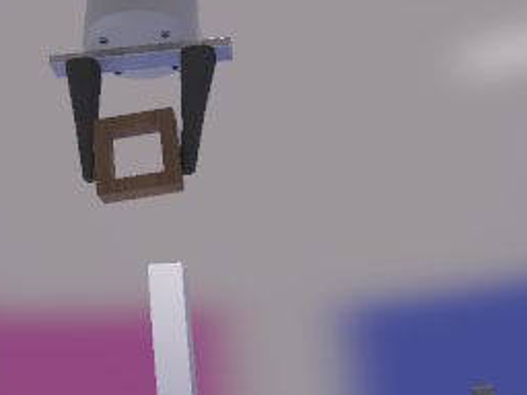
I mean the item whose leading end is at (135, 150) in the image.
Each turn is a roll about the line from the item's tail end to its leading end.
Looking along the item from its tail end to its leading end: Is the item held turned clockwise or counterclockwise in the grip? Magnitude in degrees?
Clockwise, 5°
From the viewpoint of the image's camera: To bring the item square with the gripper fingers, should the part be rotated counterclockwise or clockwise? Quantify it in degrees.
Clockwise, 5°
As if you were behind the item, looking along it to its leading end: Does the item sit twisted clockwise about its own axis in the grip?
Yes
